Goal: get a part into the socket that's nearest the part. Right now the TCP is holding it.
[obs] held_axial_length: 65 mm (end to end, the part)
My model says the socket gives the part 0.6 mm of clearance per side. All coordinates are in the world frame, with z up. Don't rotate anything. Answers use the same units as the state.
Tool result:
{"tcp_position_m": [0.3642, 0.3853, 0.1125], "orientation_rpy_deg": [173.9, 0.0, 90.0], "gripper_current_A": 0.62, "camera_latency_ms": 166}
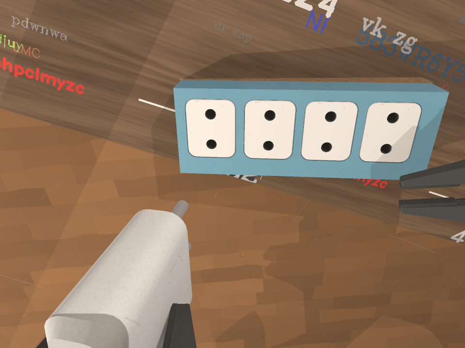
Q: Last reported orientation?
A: [173.9, 0.0, 90.0]

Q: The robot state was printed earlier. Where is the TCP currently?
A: [0.3642, 0.3853, 0.1125]

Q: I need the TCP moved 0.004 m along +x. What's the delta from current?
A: [0.0040, 0.0000, 0.0000]
